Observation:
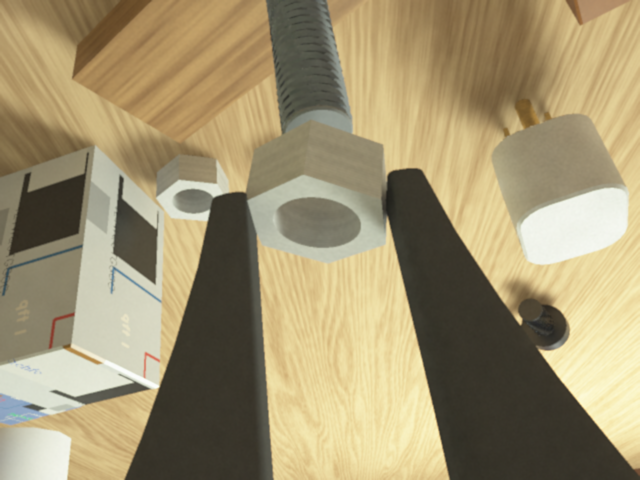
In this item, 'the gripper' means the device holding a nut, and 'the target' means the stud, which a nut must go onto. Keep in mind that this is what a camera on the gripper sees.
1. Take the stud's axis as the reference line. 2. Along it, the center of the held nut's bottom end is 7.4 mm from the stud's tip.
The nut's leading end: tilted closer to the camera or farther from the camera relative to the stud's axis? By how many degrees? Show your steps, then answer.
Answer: Leading end at (323, 170)
10 mm back along its center line: (317, 223)
If it were straight, that would be at (331, 223)
The difference has a component of 1.3 px closer to the camera
At about 3.83 px/mm, that's 1.3 / 3.83 = 0.3 mm
Its rear end leans asin(0.3 / 10) = 2° that way, so its leading end points farther from the camera
Final answer: 2° farther
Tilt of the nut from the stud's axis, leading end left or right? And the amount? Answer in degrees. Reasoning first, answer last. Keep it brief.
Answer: Leading end at (323, 170)
10 mm back along its center line: (317, 223)
If it were straight, that would be at (331, 223)
The difference has a component of 14.5 px left
At about 6.89 px/mm, that's 14.5 / 6.89 = 2.1 mm
Its rear end leans asin(2.1 / 10) = 12° that way, so its leading end points right
Final answer: 12° right
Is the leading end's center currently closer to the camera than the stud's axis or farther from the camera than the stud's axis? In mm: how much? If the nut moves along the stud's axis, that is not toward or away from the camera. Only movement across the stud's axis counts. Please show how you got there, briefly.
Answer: Leading end at (323, 170), stud at (318, 134)
Gap along the axis ≈ 7.4 mm
Pushed straight on, it lands at (317, 134)
Its miss has a component of 0.2 px farther from the camera
Scale that way ≈ 4.26 px/mm
Offset = 0.2 / 4.26 = 0.0 mm
Final answer: 0.0 mm
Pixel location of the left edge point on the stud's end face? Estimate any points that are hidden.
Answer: (283, 140)
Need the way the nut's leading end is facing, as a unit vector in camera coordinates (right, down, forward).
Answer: [0.09, -0.83, 0.54]
